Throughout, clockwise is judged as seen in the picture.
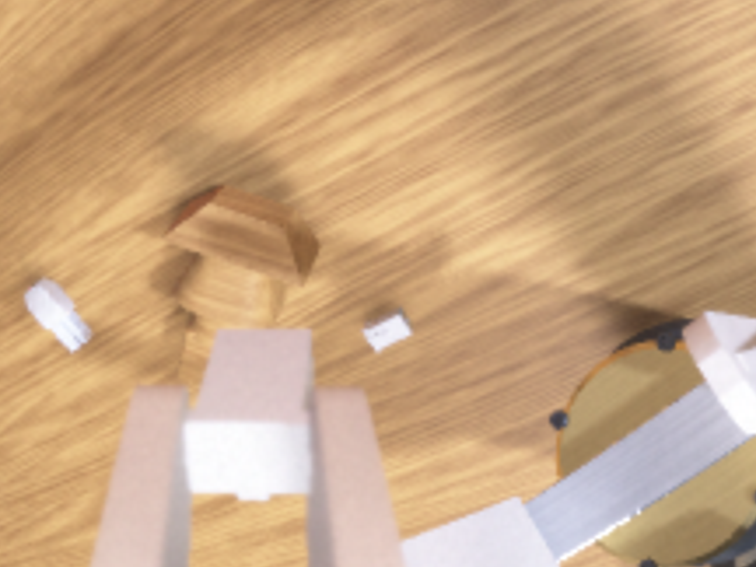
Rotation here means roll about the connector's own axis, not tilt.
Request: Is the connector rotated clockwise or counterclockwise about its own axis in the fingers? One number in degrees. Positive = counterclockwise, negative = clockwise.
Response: 5
